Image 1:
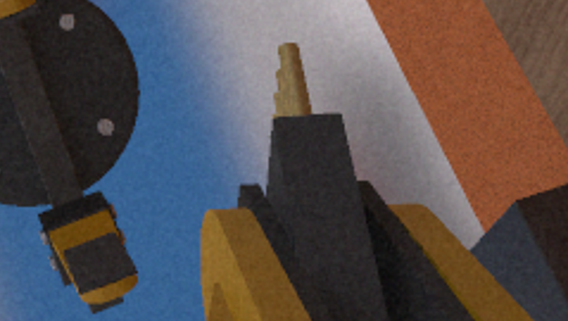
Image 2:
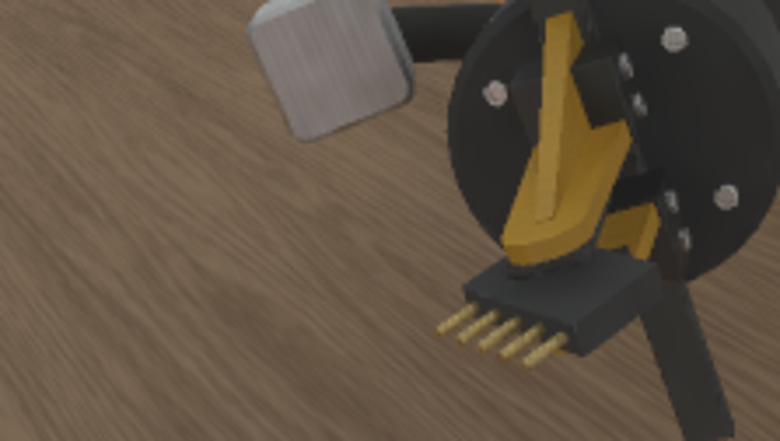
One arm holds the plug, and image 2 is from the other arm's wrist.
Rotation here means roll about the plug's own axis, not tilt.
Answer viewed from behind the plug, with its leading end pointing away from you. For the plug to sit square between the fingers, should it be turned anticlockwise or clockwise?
clockwise
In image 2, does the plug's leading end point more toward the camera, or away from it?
toward
